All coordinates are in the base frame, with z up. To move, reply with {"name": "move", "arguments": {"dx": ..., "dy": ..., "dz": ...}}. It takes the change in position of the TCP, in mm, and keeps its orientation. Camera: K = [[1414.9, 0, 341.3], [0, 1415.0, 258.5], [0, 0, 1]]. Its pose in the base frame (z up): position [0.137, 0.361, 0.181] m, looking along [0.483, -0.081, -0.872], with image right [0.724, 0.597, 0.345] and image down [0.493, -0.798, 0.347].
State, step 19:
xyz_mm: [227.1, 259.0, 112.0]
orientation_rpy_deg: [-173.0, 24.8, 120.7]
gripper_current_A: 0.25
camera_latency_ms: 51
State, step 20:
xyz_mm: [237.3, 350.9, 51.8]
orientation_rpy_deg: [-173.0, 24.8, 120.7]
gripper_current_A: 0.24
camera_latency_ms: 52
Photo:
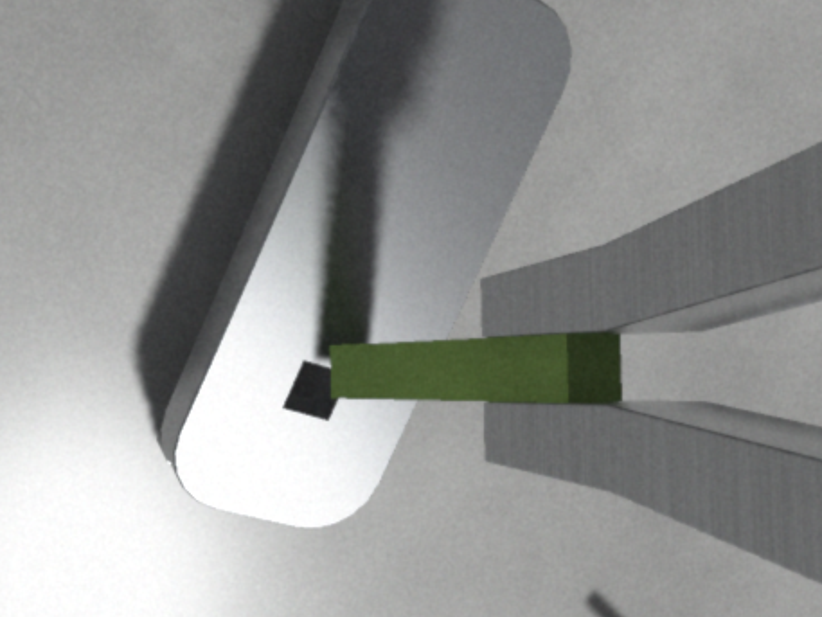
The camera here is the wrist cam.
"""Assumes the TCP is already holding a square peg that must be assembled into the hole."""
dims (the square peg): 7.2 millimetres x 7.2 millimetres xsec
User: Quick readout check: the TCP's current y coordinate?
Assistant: 350.9

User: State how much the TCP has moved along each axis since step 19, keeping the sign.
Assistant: [10.2, 91.9, -60.2]

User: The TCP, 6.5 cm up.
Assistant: {"name": "move", "arguments": {"dx": 0.0, "dy": 0.0, "dz": 65.0}}

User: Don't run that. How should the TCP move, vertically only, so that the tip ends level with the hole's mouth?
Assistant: {"name": "move", "arguments": {"dx": 0.0, "dy": 0.0, "dz": -3.2}}
